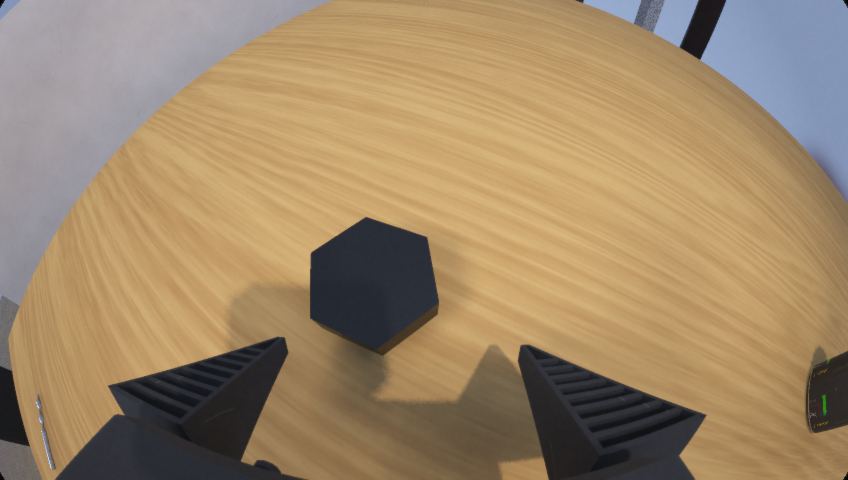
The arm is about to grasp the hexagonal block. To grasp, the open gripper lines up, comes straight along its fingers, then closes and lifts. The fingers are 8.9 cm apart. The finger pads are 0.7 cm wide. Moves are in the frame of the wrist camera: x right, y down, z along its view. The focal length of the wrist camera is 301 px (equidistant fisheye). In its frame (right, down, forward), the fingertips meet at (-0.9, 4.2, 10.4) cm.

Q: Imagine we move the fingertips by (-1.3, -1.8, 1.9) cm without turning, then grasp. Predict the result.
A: It's held firmly, and lifts cleanly.

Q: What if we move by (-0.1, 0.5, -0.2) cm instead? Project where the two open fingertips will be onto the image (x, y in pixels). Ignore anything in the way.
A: (284, 357) and (518, 366)

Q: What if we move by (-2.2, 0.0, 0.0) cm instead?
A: (241, 339) and (460, 356)

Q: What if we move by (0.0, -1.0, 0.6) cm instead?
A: (291, 316) and (515, 322)

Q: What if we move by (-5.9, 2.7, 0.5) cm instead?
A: (197, 377) and (365, 410)

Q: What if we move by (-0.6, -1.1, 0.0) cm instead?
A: (270, 317) and (504, 326)

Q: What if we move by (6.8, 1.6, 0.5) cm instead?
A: (461, 384) and (643, 362)
